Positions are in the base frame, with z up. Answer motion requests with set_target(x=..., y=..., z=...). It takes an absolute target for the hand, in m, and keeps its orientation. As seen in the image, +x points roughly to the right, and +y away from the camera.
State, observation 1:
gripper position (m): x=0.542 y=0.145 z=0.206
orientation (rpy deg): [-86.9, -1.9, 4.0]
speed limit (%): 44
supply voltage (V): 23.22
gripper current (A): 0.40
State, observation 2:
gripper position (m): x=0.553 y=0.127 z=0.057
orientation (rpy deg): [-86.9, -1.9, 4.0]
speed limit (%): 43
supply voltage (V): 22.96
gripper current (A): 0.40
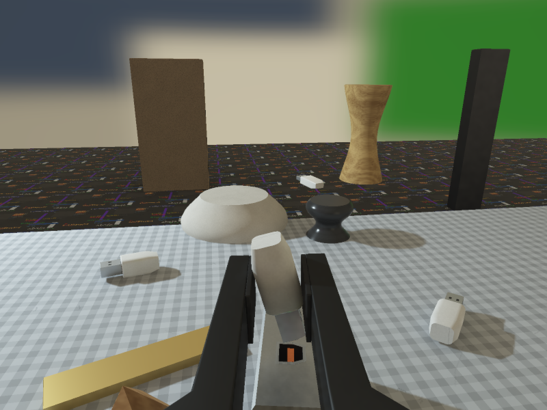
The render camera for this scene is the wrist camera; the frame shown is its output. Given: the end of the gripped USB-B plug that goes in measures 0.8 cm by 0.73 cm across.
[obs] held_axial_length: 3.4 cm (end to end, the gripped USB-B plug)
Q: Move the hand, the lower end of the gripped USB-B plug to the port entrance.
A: set_target(x=0.552, y=0.126, z=0.049)
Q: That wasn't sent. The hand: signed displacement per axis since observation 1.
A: x=0.011 y=-0.018 z=-0.149
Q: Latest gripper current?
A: 0.40 A
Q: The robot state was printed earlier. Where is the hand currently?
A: x=0.553 y=0.127 z=0.057
